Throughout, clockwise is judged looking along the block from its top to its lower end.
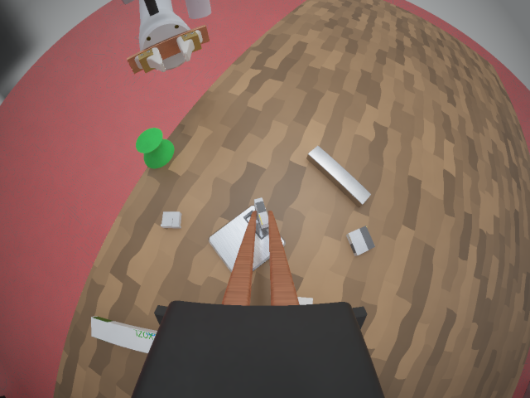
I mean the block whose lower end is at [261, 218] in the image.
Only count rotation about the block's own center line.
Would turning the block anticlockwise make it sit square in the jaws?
no

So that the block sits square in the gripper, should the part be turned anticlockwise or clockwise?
clockwise
